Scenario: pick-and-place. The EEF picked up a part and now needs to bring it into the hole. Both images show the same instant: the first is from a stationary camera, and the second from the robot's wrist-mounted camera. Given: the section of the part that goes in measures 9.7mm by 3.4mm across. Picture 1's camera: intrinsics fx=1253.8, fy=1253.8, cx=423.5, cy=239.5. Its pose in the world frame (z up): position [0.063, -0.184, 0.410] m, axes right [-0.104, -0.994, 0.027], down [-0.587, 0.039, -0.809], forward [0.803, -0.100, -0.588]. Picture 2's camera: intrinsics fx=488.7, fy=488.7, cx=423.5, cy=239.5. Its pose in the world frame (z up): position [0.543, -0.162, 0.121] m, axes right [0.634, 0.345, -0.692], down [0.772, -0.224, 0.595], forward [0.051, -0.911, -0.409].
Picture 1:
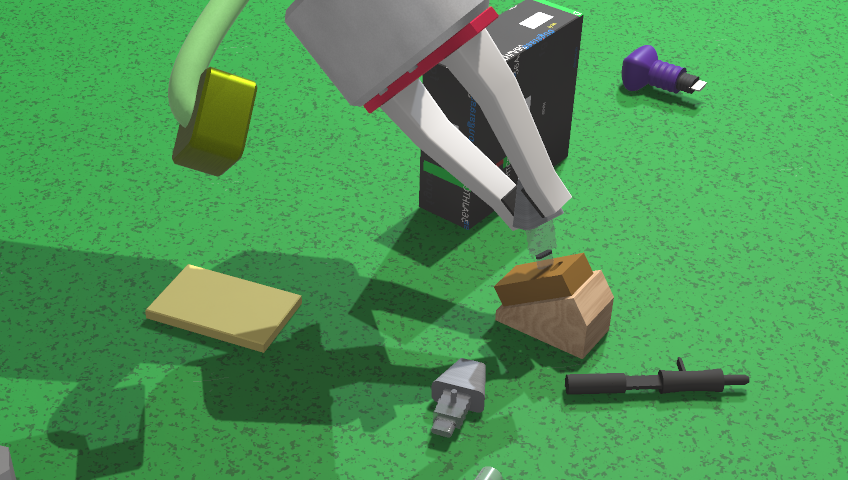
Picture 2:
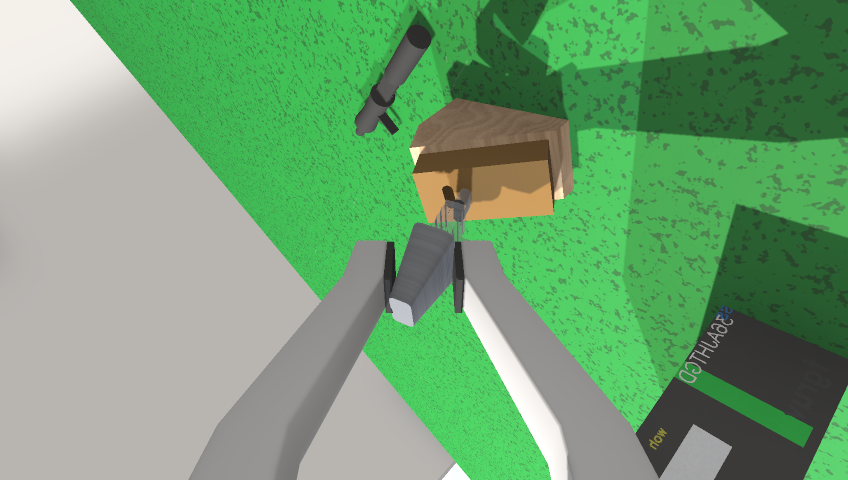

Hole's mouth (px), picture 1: [556, 266]
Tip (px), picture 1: [545, 265]
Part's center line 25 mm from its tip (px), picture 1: [538, 219]
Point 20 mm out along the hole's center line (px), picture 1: [539, 231]
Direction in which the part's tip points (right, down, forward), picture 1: [0.18, 0.91, 0.37]
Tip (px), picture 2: [466, 198]
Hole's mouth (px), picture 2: [449, 197]
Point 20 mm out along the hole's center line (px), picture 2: [439, 236]
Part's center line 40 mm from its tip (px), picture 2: [414, 289]
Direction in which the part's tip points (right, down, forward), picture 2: [0.43, -0.73, 0.54]
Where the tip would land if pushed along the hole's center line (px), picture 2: [466, 195]
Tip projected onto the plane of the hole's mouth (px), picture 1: [546, 268]
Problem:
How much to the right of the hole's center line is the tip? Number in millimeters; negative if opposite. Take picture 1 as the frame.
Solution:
-5
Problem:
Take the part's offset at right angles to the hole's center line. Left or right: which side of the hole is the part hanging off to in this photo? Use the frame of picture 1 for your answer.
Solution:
left
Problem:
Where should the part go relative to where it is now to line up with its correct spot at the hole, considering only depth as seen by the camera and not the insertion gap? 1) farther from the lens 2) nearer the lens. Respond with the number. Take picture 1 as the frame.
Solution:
2
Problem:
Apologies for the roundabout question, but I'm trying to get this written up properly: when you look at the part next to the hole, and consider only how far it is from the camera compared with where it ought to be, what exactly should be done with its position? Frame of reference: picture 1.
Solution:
Move it closer to the camera
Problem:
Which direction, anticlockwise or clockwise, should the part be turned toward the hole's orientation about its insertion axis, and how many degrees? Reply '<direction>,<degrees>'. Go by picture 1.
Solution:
anticlockwise,14
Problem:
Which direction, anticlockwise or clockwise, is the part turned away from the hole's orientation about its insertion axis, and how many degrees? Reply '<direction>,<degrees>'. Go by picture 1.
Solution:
clockwise,14
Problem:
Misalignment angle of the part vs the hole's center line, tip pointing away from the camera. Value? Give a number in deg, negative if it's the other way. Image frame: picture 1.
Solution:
7
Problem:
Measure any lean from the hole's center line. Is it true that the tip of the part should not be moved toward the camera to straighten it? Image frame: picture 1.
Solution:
No
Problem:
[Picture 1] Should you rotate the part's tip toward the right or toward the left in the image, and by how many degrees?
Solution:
Toward the right, 15°
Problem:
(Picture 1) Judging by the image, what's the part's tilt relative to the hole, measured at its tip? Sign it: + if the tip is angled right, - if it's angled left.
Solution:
-15°
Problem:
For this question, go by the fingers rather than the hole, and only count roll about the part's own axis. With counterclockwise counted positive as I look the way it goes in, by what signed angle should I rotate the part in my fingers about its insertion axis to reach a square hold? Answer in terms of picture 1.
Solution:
-4°
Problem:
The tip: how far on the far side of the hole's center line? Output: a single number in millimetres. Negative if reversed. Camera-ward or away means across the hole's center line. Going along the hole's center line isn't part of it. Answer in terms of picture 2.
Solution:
-2
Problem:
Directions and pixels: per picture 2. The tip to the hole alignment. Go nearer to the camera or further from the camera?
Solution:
Further
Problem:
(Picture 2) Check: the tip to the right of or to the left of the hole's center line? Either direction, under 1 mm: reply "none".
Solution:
Right
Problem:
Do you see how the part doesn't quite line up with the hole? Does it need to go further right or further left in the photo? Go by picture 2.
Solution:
It needs to go further left.
